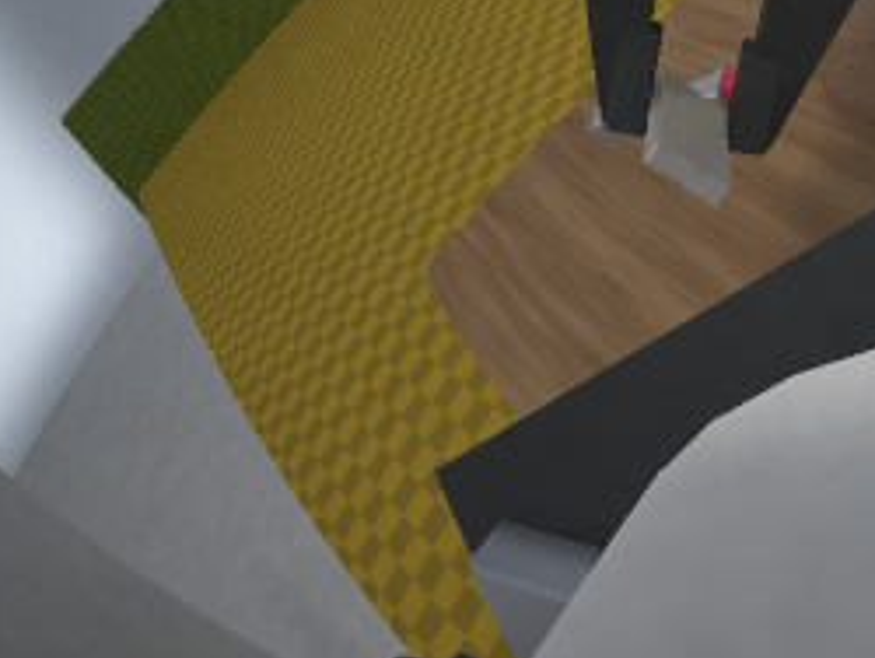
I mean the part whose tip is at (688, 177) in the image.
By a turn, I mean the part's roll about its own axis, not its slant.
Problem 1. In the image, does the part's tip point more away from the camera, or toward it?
Toward
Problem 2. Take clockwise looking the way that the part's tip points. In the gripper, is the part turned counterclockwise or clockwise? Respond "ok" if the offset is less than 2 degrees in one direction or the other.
Counterclockwise
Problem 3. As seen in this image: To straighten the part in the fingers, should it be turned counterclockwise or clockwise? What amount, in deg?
26 degrees counterclockwise
